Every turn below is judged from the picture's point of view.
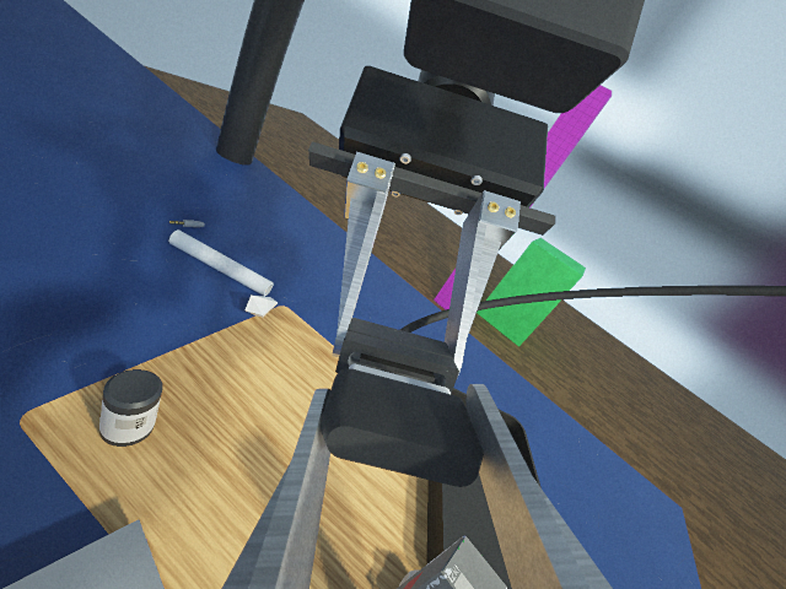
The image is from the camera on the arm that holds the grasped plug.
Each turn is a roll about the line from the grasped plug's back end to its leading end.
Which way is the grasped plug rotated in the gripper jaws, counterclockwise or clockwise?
clockwise
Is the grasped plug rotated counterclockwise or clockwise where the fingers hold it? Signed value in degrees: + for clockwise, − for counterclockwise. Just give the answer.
+17
